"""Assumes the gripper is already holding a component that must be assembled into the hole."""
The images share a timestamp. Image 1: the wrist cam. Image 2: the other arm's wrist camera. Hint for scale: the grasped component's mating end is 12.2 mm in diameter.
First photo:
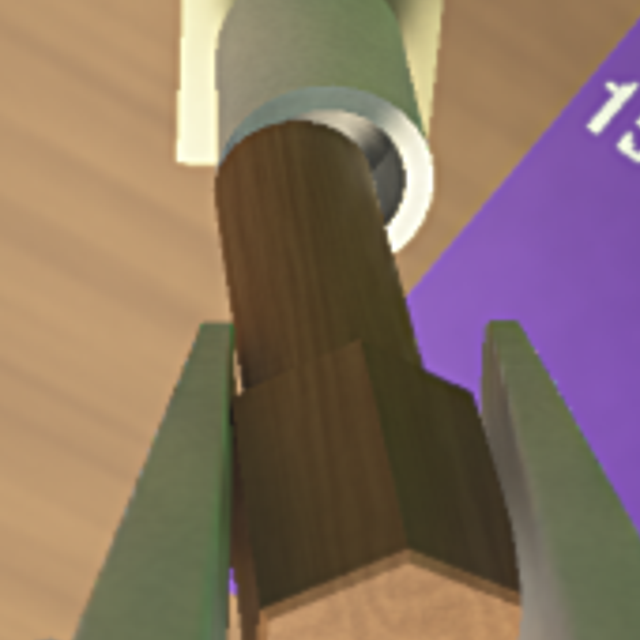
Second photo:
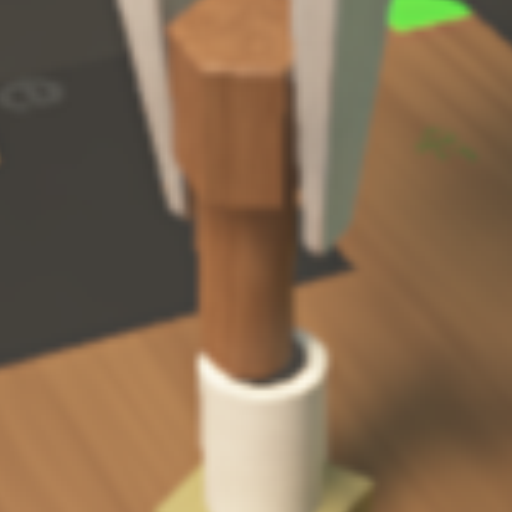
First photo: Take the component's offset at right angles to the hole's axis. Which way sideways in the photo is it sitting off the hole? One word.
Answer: left
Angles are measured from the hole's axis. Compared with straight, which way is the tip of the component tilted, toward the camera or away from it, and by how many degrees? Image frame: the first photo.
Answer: Toward the camera, 6°
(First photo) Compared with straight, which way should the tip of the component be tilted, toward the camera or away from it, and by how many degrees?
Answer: Away from the camera, 6°
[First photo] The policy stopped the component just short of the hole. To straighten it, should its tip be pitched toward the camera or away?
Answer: Its tip should be pitched away from the camera.
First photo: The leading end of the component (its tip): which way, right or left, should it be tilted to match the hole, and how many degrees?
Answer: Right, 4°
